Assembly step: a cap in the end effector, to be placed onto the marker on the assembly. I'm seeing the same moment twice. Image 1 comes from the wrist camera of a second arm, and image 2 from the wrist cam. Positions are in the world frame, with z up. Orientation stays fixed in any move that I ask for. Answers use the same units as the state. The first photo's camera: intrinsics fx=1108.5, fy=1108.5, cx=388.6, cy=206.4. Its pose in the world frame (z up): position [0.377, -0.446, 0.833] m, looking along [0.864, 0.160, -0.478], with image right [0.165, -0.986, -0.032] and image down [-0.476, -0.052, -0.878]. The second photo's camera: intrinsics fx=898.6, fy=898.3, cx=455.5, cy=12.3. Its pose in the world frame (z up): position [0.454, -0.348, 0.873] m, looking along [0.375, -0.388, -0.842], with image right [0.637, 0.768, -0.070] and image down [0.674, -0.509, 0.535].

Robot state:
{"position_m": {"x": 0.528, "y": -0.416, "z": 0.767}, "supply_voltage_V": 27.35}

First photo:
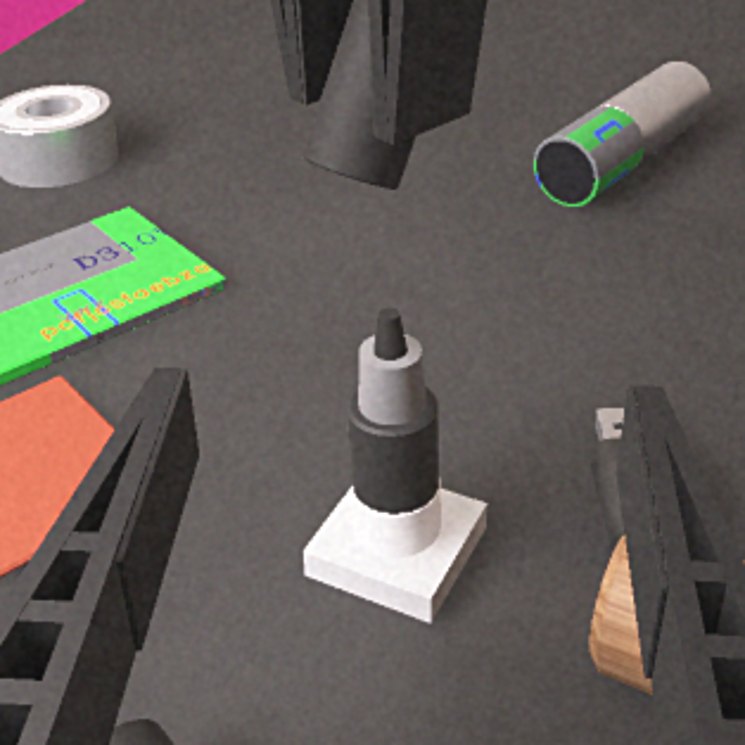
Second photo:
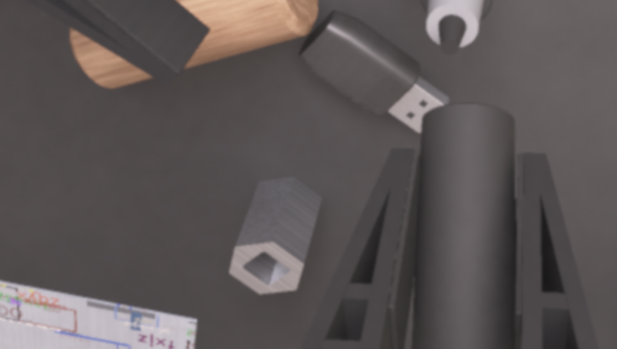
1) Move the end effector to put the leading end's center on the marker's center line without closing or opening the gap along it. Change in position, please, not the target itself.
{"x": -0.001, "y": -0.005, "z": 0.000}

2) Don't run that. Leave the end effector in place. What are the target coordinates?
{"x": 0.528, "y": -0.416, "z": 0.767}
